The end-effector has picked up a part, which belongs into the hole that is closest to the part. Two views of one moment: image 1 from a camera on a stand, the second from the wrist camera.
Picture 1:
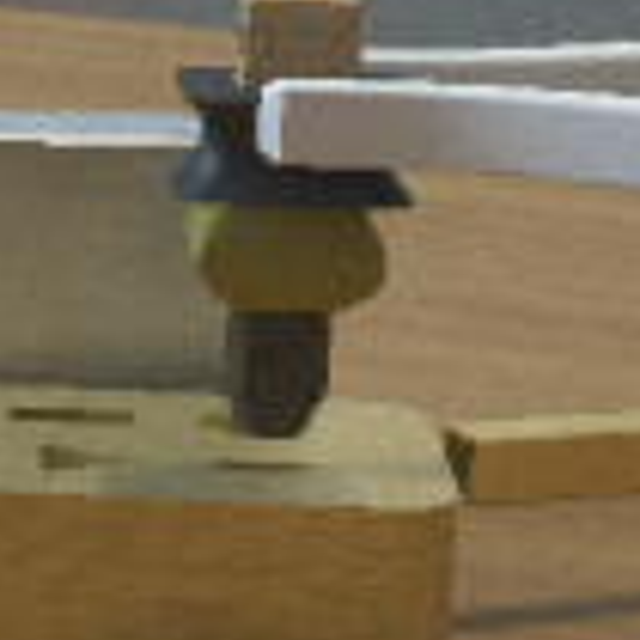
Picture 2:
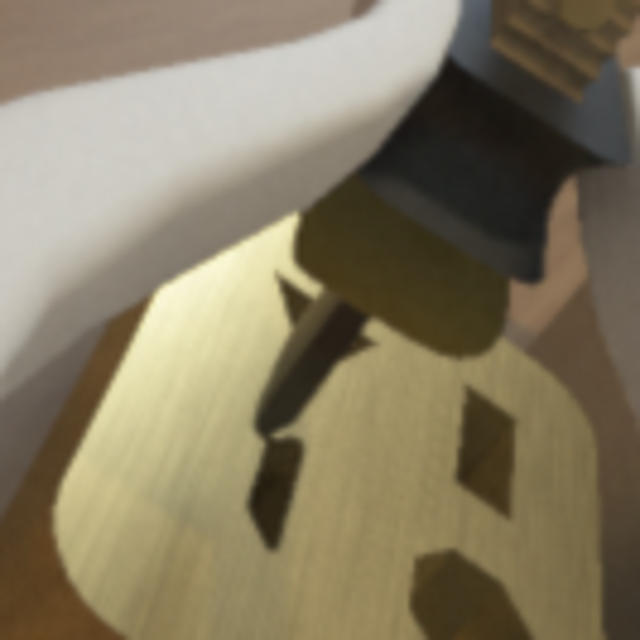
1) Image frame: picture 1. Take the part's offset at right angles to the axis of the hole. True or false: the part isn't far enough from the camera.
True
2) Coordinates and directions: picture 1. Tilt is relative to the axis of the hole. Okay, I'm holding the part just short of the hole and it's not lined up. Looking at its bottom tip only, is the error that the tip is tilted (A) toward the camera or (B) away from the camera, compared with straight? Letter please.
B
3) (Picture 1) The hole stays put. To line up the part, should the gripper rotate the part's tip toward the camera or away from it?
Rotate the tip 3° toward the camera.
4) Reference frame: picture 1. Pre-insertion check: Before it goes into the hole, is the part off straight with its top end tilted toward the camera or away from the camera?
Its top end is tilted 3° toward the camera.
